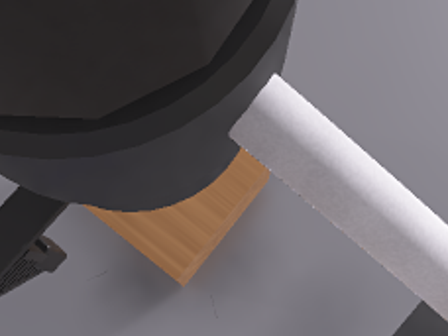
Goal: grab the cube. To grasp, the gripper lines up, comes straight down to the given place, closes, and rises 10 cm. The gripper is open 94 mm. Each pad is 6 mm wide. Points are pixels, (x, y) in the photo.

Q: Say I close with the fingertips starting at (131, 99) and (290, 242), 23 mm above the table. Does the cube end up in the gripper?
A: Yes.
